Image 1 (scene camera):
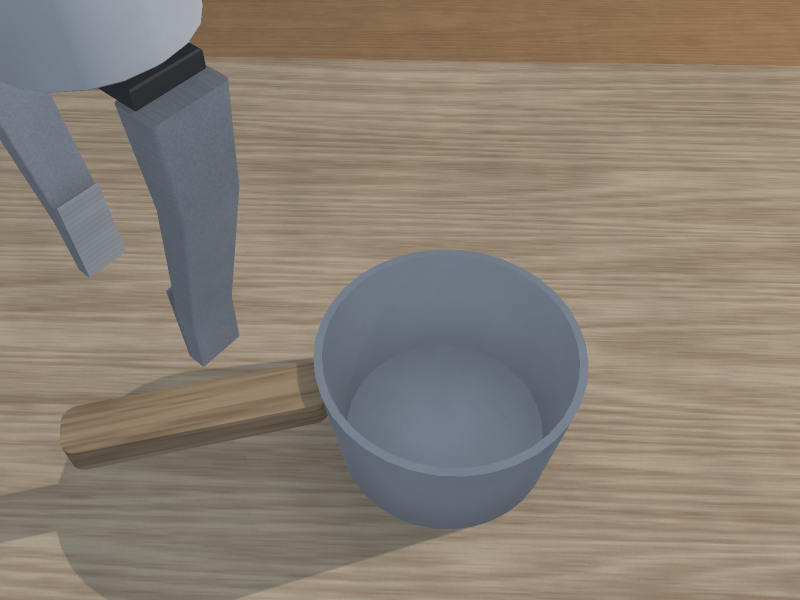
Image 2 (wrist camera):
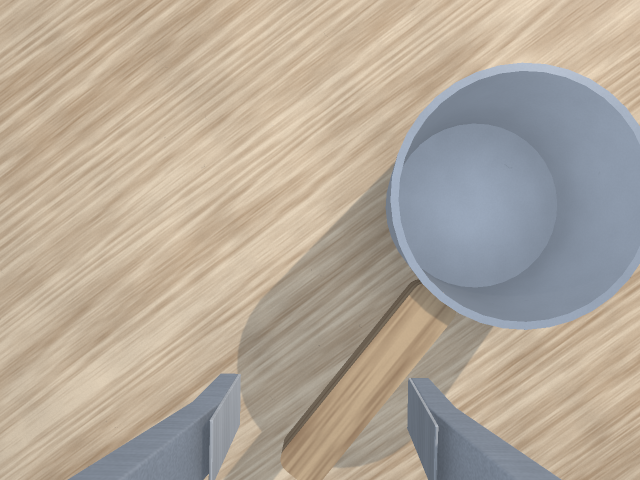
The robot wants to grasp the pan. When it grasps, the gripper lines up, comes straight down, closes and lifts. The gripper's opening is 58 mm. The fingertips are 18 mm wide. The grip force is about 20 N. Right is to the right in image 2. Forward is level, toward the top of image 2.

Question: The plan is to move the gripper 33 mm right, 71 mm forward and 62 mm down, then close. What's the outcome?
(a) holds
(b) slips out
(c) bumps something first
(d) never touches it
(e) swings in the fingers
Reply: a

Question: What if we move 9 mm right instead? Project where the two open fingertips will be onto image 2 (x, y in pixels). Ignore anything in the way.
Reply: (267, 399) and (434, 403)

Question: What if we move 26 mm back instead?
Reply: (240, 472) and (407, 476)

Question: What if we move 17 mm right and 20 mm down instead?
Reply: (293, 380) and (441, 383)

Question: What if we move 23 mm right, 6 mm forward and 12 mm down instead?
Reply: (307, 372) and (463, 375)
